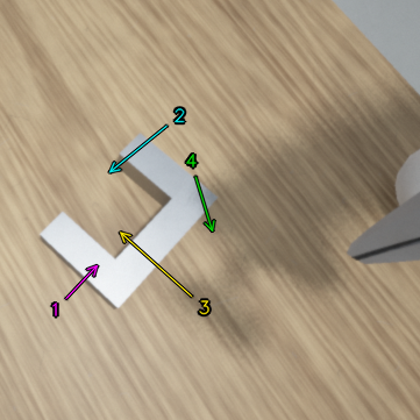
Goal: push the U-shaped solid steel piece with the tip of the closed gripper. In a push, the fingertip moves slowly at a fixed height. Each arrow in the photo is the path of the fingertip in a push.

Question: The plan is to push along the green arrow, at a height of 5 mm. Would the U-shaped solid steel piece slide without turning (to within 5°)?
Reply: No
